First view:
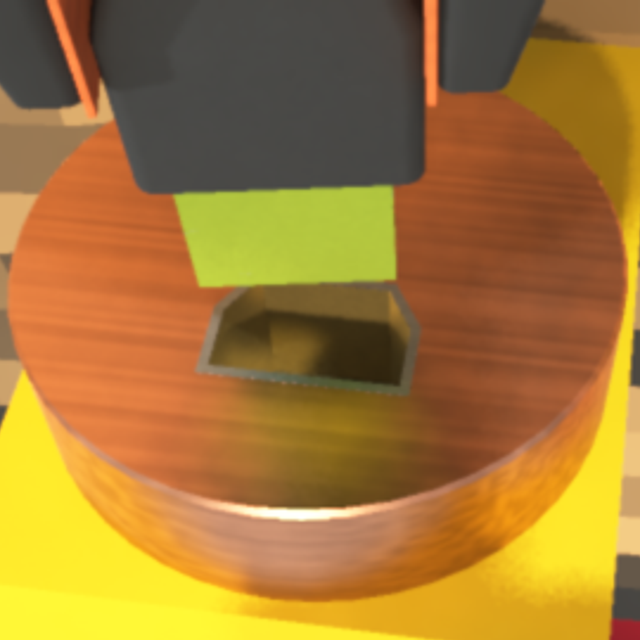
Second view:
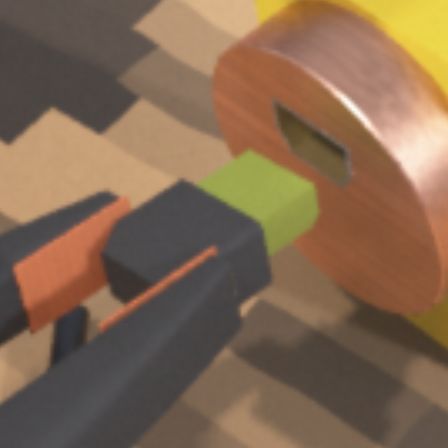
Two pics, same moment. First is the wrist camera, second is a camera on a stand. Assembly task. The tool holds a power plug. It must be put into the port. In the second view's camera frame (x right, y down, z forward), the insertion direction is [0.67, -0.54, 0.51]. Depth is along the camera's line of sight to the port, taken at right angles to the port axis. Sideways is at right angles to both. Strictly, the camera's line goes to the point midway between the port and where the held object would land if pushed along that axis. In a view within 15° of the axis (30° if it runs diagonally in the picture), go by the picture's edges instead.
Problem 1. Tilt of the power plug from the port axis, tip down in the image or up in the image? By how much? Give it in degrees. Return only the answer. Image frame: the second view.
down, 5 degrees
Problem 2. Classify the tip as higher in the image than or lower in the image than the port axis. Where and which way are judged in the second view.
lower
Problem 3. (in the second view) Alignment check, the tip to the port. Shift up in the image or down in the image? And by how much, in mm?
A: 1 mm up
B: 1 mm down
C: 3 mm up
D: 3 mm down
C
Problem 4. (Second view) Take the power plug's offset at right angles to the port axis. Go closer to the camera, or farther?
Closer.
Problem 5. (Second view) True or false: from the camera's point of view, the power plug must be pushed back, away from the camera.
False
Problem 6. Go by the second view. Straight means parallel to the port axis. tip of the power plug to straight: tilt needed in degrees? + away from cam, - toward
-6°
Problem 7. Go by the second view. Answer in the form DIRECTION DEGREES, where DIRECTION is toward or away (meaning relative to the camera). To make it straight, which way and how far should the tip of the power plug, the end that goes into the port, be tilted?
toward 6
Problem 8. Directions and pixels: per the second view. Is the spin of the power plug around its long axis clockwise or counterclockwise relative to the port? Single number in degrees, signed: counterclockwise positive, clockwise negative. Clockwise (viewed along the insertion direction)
10
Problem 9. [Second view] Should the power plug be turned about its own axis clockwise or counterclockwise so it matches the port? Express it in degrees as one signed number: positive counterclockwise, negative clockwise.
-10
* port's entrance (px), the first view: x=314, y=329
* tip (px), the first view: x=298, y=235
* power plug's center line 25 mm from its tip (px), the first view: x=264, y=14
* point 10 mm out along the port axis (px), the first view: x=306, y=252
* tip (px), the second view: x=286, y=190
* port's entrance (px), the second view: x=312, y=146
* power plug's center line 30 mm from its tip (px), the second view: x=157, y=277
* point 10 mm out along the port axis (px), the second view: x=272, y=178
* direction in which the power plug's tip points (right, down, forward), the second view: [0.67, -0.45, 0.59]
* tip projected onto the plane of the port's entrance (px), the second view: x=320, y=162
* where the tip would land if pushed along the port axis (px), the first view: x=305, y=300
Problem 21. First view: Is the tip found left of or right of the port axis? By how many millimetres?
left, 1 mm
